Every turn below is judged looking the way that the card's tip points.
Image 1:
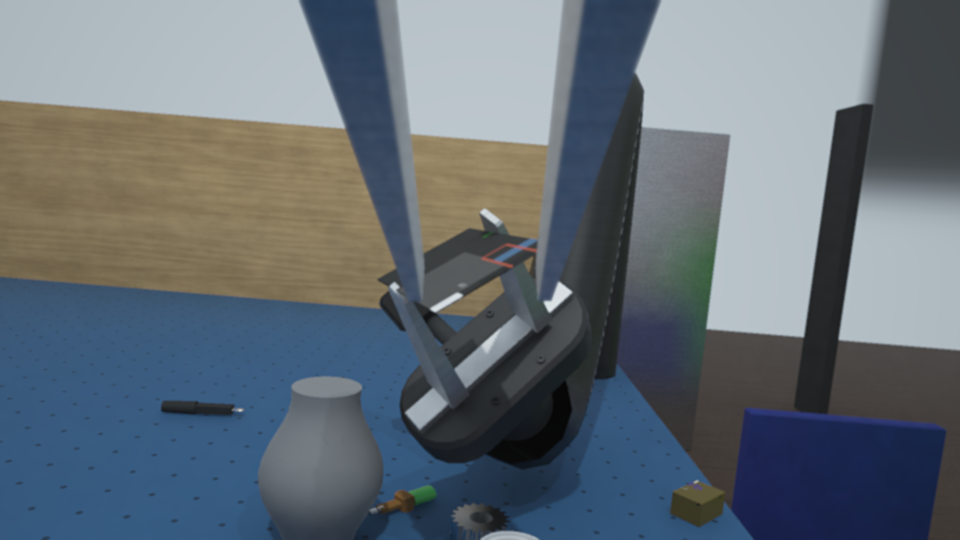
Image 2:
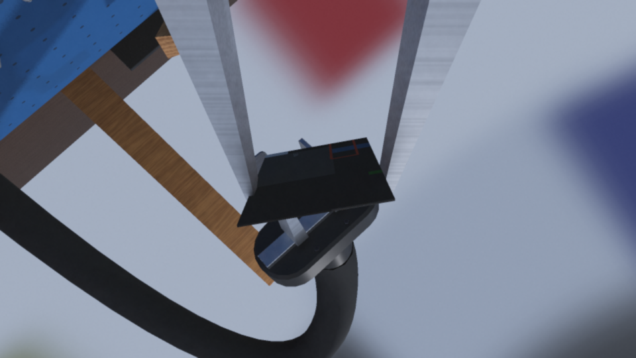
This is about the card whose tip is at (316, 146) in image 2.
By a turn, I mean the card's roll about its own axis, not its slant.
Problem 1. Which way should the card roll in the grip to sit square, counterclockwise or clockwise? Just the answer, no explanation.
Clockwise

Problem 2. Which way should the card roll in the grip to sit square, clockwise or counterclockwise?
Clockwise
